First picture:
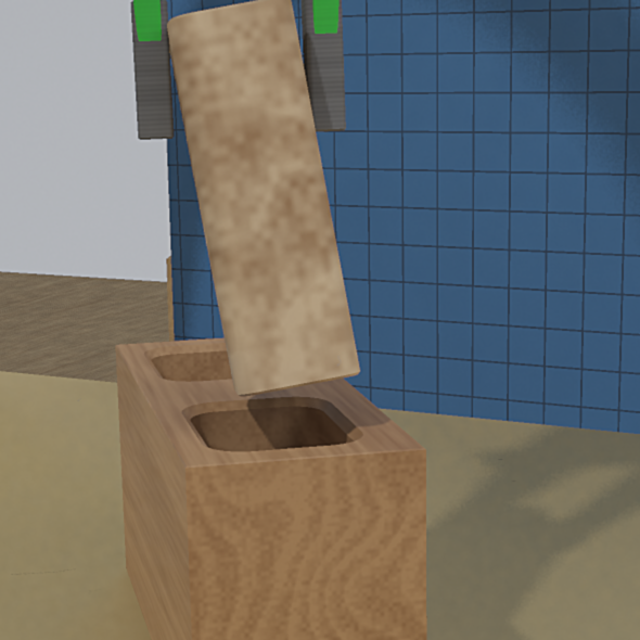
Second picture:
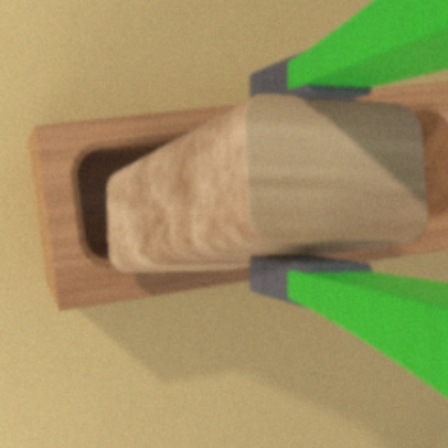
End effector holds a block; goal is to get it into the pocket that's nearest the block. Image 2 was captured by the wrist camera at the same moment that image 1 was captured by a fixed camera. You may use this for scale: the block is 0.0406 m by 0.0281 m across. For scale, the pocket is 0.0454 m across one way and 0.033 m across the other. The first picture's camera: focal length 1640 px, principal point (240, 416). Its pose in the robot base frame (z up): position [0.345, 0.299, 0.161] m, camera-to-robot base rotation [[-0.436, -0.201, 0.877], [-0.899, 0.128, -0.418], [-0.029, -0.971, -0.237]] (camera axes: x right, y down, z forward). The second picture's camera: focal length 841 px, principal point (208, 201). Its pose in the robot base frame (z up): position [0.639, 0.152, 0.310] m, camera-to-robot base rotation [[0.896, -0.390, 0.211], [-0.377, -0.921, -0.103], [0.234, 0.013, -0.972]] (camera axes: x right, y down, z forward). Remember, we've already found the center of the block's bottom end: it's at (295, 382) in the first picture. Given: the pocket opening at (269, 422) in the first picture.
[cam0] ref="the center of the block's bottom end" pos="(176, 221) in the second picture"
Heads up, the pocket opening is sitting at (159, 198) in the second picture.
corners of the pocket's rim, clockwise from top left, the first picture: (185, 405), (316, 396), (362, 440), (215, 451)
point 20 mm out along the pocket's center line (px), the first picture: (267, 338)
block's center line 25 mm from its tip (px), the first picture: (275, 277)
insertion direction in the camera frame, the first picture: [0.03, 0.97, 0.24]
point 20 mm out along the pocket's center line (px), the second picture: (173, 198)
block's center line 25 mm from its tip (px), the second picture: (212, 210)
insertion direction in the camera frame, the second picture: [-0.23, -0.01, 0.97]
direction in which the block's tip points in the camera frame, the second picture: [-0.40, 0.14, 0.91]
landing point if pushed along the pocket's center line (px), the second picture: (170, 220)
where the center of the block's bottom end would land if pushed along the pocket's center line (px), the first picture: (295, 417)

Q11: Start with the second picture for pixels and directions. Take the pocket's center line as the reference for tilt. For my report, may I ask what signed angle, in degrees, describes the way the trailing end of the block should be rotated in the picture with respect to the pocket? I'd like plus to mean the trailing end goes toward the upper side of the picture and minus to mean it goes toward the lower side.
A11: -9°

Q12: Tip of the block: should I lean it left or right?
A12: Right.

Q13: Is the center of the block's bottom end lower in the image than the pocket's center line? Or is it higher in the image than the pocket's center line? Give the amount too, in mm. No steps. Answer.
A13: 6.5 mm lower

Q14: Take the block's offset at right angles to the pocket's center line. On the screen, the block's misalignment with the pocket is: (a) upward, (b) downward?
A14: (b) downward

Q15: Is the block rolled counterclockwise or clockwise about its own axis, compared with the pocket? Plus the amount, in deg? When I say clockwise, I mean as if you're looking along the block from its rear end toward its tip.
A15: 7 deg clockwise

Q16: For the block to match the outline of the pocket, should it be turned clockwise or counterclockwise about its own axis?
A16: counterclockwise

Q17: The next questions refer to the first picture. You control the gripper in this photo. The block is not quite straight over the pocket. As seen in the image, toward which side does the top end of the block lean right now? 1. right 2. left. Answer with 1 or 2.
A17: 2

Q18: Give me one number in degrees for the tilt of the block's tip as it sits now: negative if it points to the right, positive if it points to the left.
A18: -9°
